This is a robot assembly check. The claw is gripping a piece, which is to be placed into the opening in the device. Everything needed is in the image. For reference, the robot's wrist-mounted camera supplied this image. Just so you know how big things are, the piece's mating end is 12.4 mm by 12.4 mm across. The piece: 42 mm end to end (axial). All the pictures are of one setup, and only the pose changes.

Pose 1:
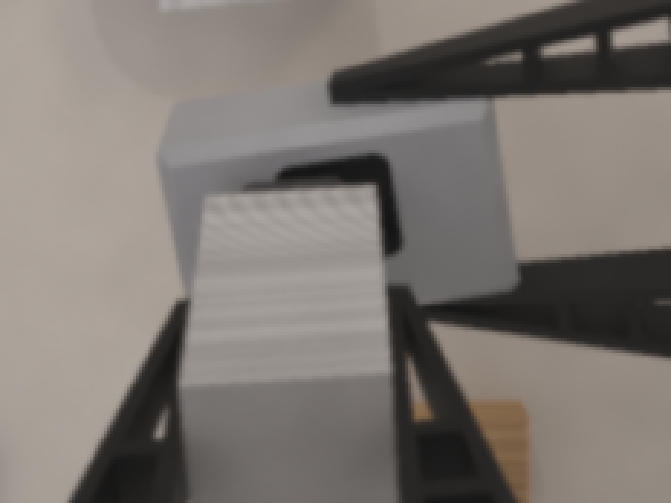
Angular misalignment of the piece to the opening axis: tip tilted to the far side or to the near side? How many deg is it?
2.8° to the near side
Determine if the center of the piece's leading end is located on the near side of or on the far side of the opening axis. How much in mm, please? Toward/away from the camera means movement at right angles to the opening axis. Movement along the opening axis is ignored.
1 mm to the far side
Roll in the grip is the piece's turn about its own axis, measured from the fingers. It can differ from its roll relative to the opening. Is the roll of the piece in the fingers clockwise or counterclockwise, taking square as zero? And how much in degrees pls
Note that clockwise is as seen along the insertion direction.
0.0°
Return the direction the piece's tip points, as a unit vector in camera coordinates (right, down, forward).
[-0.07, -0.31, 0.95]

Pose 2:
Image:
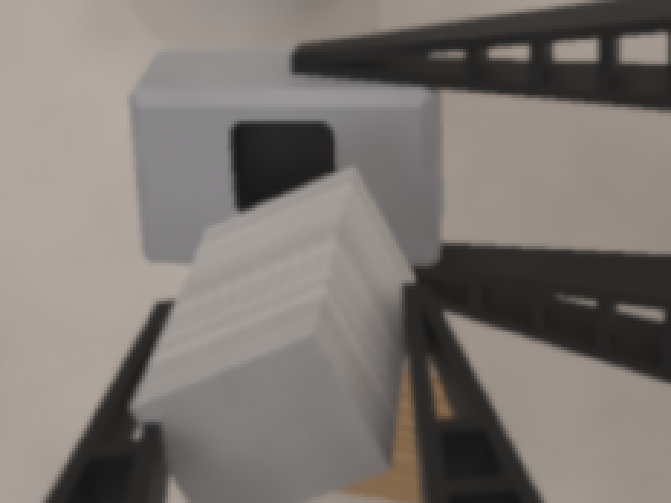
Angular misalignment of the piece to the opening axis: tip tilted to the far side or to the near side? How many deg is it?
0.0°
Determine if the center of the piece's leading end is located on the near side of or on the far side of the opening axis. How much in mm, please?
4 mm to the near side
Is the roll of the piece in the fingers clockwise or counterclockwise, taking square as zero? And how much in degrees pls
24.5° counterclockwise
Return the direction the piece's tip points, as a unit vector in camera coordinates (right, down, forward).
[0.07, -0.26, 0.96]

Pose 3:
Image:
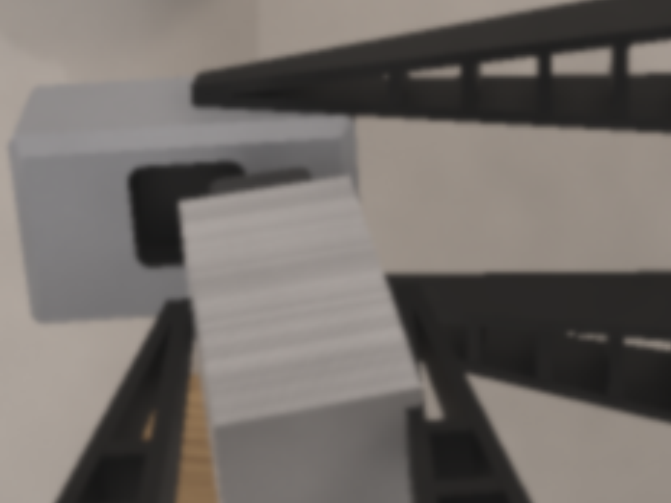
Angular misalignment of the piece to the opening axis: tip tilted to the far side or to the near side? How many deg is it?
4.8° to the near side
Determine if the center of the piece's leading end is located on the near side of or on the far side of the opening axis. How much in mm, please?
2 mm to the near side
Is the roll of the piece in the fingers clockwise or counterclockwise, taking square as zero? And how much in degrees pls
0.6° clockwise
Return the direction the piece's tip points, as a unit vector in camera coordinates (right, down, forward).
[-0.24, -0.40, 0.88]

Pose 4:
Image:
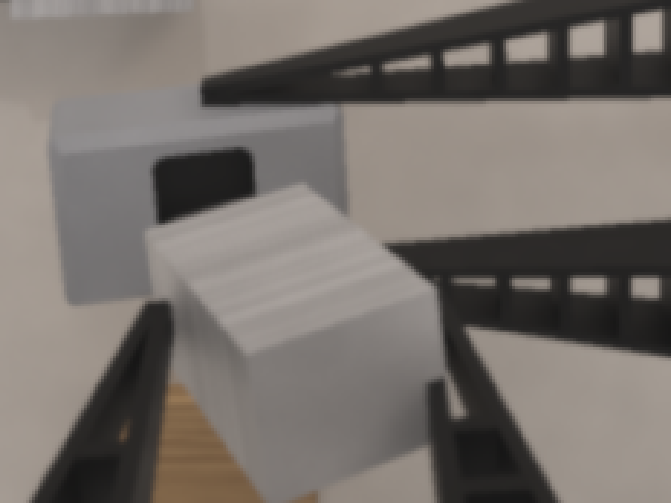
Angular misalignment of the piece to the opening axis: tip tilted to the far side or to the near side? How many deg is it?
5.4° to the far side
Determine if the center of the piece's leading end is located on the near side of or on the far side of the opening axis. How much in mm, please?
8 mm to the near side
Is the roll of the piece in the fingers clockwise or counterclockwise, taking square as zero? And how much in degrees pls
5.2° counterclockwise
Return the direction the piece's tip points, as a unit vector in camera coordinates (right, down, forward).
[-0.44, -0.12, 0.89]

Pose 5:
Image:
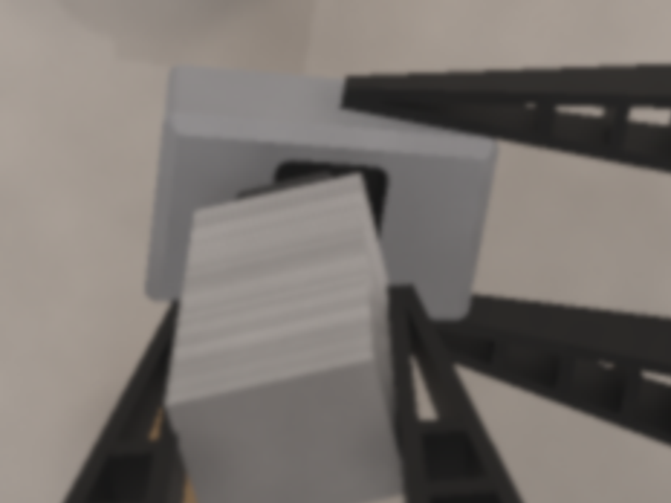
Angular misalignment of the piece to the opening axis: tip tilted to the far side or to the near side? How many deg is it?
0.5° to the far side
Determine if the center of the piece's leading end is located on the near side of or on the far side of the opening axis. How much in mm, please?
1 mm to the near side
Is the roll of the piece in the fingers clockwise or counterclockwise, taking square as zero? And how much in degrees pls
10.4° counterclockwise
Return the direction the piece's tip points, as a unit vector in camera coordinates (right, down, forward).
[-0.07, -0.31, 0.95]

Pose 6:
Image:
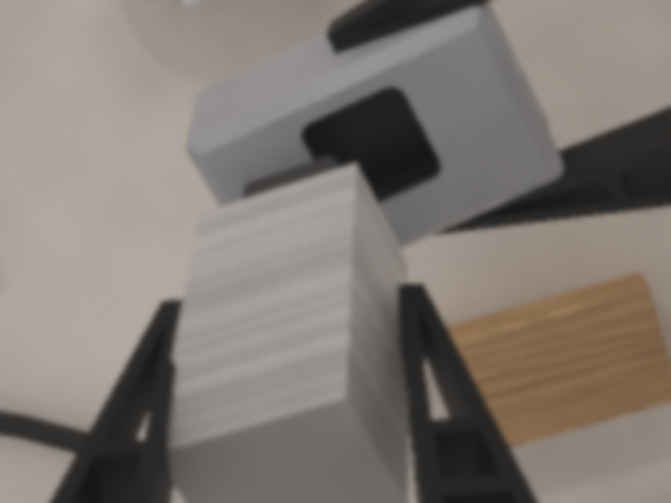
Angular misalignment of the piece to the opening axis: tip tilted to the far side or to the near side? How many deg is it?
9.8° to the near side
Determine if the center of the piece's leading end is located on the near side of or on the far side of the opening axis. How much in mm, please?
3 mm to the far side
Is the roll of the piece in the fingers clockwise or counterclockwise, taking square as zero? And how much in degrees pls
20.5° counterclockwise
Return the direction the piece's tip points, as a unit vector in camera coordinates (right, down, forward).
[-0.01, -0.46, 0.89]

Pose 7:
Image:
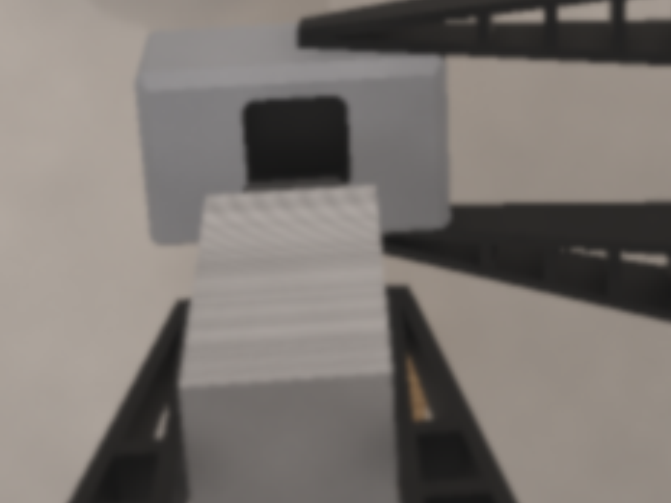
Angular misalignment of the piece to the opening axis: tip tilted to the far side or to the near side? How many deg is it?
0.0°
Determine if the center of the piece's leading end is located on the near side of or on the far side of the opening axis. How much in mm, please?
0 mm
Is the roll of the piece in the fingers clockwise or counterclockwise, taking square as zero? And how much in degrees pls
0.0°
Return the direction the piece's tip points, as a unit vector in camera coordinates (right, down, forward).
[-0.07, -0.31, 0.95]

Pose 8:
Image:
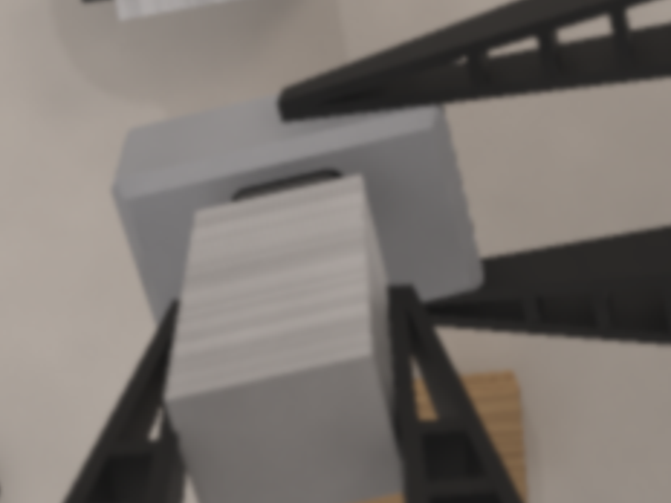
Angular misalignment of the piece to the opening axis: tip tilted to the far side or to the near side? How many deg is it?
0.6° to the far side
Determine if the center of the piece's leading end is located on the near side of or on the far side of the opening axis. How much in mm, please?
1 mm to the near side
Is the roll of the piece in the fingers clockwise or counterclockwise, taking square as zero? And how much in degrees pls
10.2° counterclockwise
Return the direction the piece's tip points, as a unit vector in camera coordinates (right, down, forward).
[-0.06, -0.29, 0.95]
